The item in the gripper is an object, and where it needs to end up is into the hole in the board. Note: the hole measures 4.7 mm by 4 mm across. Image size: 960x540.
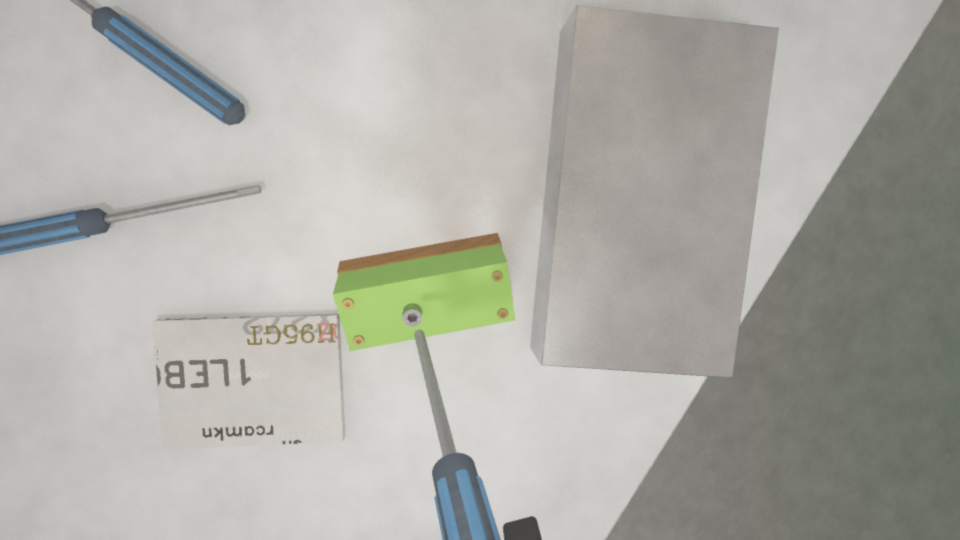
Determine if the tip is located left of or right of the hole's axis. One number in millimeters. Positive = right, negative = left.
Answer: 2.6
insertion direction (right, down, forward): [-0.12, -0.43, 0.90]
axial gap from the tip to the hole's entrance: 24.9 mm
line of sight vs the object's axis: 31°
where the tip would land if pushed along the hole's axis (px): x=418, y=303
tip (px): x=418, y=333
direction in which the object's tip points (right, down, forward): [-0.23, -0.40, 0.89]

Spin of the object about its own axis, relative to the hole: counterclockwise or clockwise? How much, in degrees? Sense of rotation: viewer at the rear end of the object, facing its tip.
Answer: Hard to tell from this view: somewhere between 2° clockwise and 27° counterclockwise. A closer look or another angle would help.

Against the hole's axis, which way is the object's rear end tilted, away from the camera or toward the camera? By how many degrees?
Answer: toward, 1°

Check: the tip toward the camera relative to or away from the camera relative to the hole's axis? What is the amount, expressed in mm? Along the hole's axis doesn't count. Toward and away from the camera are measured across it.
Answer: toward, 7.4 mm

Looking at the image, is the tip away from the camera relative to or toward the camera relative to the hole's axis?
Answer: toward
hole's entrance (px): x=412, y=318
